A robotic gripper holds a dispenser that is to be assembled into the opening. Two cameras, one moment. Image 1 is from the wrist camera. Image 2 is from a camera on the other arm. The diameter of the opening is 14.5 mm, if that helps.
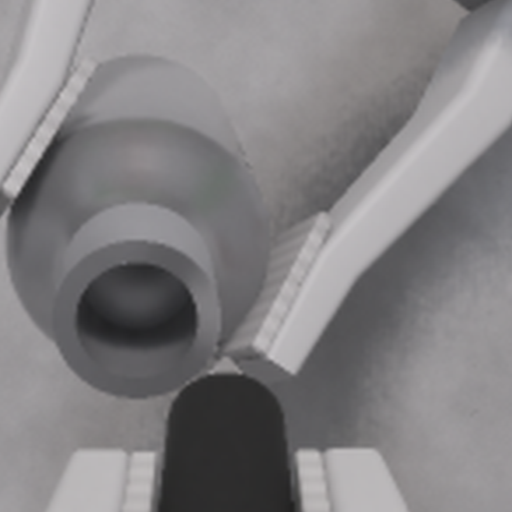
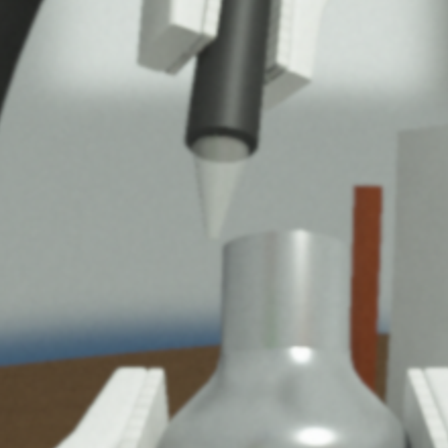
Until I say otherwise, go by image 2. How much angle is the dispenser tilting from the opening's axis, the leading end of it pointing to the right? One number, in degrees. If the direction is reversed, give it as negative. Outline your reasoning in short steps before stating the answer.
Leading end at [211, 239]
30 mm back along its center line: [228, 82]
If it were straight, that would be at [217, 79]
The difference has a component of 10.4 px to the right
At about 5.82 px/mm, that's 10.4 / 5.82 = 1.8 mm
Its tail end leans asin(1.8 / 30) = 3° that way, so its leading end points to the left
Answer: -3

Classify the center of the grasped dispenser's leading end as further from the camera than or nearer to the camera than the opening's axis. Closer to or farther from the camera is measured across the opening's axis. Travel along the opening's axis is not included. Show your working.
Image 2: leading end at [211, 239], opening at [285, 250]
Image 1: leading end at [225, 364], opening at [136, 321]
Let g be the gap along the axis, d the offset away from image 2's camera, and s the offset to the right in image 2
s ≈ -11.6 mm
In image 2 it looks 1.9 mm out along the axis: 0.96 g - 0.3 d - 0.02 s = 1.9
In image 1 it looks 5.0 mm out along the axis: 0.35 g + 0.82 d - 0.46 s = 5.0
Solving: g = 1.4 mm, d = -1.0 mm
Answer: nearer
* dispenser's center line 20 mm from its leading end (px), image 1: [225, 438]
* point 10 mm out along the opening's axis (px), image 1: [136, 353]
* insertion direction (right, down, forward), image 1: [-0.05, -0.51, 0.86]
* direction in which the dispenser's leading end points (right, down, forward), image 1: [0.02, -0.51, 0.86]
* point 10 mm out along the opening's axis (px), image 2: [285, 193]
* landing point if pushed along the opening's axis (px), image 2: [211, 248]
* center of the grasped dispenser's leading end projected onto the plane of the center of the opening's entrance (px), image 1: [224, 359]

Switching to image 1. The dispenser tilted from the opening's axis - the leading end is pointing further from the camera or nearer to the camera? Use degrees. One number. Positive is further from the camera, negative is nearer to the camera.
+1

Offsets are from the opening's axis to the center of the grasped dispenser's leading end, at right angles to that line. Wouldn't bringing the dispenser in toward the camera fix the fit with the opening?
Yes
